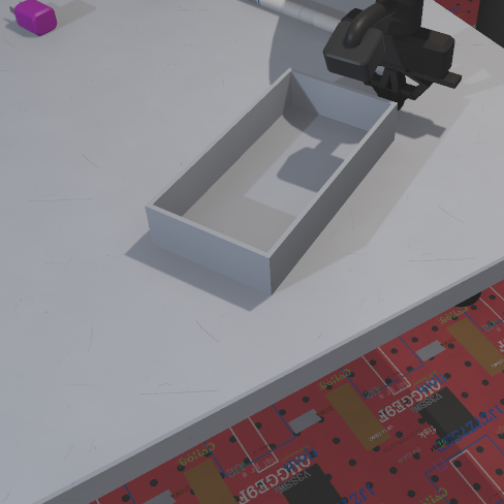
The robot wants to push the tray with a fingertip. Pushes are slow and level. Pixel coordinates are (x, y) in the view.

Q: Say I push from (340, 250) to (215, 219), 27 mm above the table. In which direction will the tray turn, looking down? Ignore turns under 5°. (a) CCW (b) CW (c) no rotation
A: b
